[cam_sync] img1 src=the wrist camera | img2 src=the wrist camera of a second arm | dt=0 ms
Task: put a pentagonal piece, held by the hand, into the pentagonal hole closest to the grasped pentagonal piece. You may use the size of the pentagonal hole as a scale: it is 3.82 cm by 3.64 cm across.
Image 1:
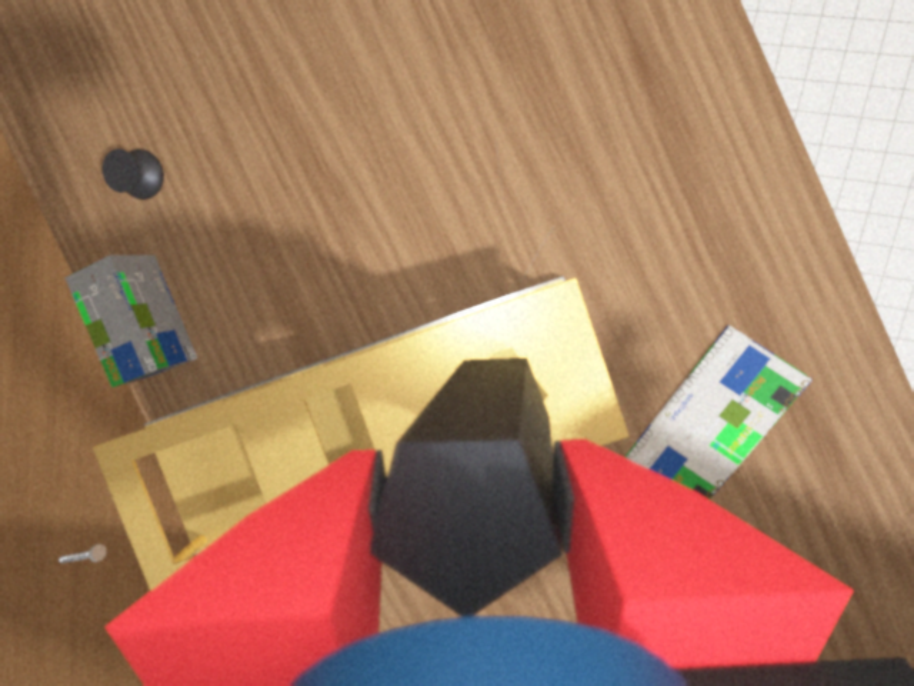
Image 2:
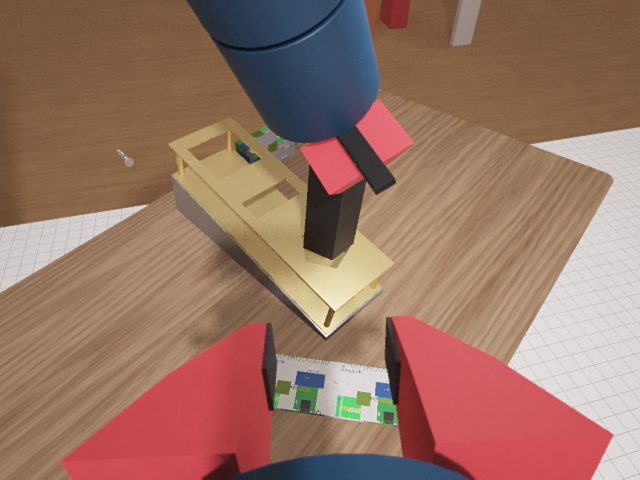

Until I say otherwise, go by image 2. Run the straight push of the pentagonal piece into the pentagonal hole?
No. Tilt the pentagonal piece's tail end 5° to the right and 3° toward the viewer, pivoting on its tip. Turn it 16° anticlockwise, as seen from its tail end. Then guide it straight in.

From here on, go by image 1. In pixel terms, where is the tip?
(497, 401)

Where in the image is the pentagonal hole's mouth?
(496, 395)

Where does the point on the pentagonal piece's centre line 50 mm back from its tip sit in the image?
(485, 440)

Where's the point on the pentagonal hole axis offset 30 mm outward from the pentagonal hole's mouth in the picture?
(499, 411)

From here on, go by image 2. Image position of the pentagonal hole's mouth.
(324, 247)

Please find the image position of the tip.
(327, 239)

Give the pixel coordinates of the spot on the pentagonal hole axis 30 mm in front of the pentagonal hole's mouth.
(331, 223)

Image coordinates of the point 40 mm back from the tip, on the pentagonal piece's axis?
(332, 200)

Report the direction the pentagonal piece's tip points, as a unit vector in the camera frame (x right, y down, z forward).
[-0.08, 0.65, 0.75]

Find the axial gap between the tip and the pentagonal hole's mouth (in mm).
11 mm

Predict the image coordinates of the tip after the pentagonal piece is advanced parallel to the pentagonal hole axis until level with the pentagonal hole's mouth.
(324, 247)

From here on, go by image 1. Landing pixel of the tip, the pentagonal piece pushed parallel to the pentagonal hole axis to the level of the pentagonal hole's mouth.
(496, 395)

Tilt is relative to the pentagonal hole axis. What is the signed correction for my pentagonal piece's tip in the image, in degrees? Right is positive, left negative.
-6°

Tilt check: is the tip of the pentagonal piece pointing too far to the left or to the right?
right

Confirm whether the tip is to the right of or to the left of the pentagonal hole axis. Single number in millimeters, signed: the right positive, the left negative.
0
